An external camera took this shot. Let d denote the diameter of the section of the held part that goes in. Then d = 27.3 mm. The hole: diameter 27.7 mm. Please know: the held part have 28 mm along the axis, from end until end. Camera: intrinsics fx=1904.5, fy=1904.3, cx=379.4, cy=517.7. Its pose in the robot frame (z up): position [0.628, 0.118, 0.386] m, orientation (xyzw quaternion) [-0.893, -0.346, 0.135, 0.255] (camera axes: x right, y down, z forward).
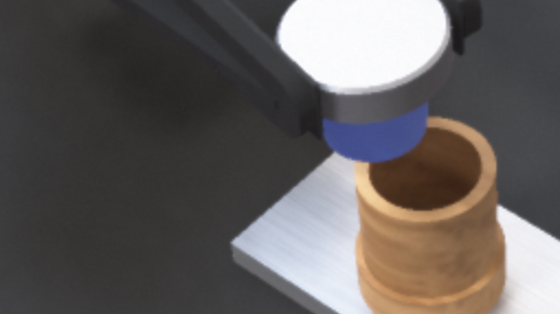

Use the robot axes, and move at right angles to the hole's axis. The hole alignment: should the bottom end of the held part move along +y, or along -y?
+y
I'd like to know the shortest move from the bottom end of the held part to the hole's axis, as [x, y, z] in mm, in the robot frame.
[0.7, 14.4, 0.0]
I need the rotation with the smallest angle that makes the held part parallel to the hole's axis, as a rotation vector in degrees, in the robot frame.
[0, 2, 0]
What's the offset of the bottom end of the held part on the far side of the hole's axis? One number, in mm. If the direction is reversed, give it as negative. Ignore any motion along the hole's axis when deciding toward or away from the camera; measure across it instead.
-9.4
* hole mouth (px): (425, 168)
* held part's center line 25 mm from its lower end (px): (364, 40)
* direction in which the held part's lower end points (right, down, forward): [0.09, 0.56, 0.82]
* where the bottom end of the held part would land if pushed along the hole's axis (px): (382, 200)
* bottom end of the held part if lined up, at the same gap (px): (420, 91)
